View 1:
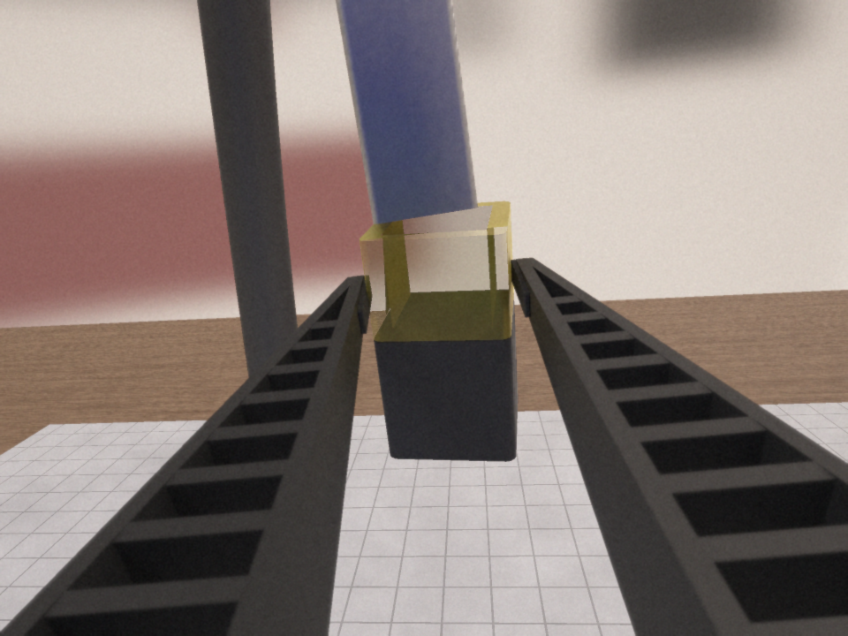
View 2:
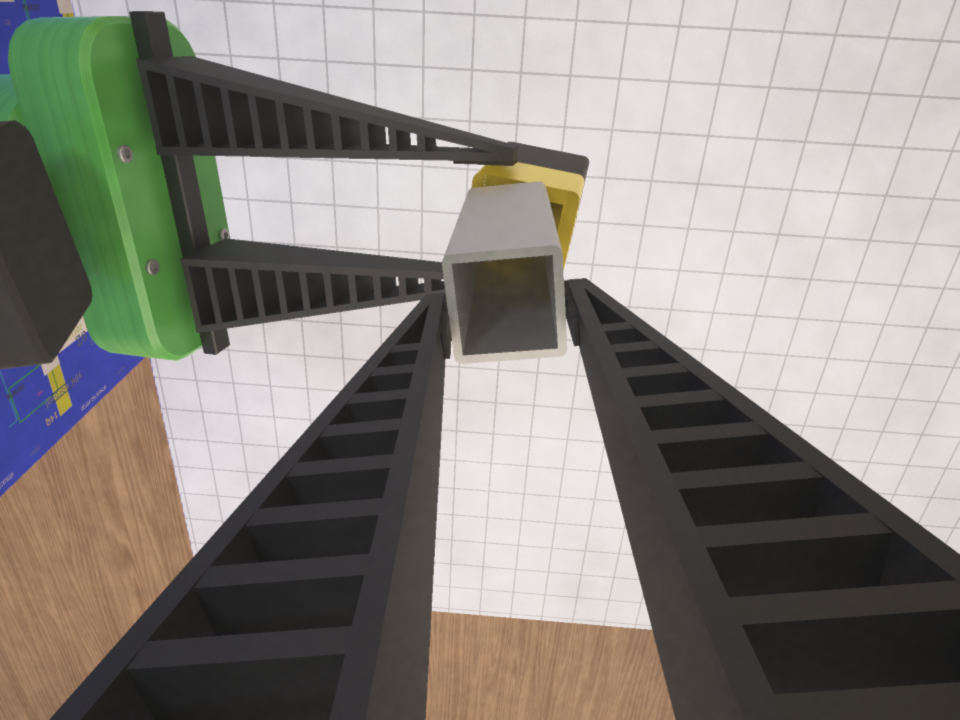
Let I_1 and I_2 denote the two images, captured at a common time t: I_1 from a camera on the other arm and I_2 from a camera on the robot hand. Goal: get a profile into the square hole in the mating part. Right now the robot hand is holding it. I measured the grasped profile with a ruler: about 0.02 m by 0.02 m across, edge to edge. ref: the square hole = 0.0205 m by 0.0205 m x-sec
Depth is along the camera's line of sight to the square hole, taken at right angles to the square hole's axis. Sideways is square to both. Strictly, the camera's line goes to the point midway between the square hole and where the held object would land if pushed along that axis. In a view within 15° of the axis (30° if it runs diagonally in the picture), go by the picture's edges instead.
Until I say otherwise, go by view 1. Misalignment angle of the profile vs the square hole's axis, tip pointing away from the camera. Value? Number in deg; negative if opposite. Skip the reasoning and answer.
-9
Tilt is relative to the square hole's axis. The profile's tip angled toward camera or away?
toward
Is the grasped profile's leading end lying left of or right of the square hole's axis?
left
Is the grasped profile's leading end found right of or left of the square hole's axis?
left
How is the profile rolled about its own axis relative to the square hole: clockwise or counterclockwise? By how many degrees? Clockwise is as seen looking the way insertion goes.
15 degrees counterclockwise
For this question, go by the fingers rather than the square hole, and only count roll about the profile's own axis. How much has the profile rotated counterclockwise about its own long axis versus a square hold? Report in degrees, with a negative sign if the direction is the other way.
-1
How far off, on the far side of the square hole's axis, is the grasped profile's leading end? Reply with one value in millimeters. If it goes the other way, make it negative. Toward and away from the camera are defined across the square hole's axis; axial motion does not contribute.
-2
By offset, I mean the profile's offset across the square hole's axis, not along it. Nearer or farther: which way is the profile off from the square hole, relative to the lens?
Nearer
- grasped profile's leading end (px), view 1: (422, 212)
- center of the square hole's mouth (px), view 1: (440, 219)
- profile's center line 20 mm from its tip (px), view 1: (406, 109)
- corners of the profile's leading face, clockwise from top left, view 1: (373, 217), (463, 203), (479, 207), (373, 224)
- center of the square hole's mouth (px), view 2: (517, 234)
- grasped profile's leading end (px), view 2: (509, 223)
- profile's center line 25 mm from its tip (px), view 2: (508, 248)
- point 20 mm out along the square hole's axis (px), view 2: (504, 258)
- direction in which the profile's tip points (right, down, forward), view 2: [0.06, -0.41, 0.91]
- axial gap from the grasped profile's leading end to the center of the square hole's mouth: 2 mm
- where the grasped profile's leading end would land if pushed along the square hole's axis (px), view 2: (510, 221)
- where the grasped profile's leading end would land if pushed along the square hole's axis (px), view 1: (423, 223)
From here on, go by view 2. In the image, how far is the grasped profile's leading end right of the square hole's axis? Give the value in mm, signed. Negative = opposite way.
-3
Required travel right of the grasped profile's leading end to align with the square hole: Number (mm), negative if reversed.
3
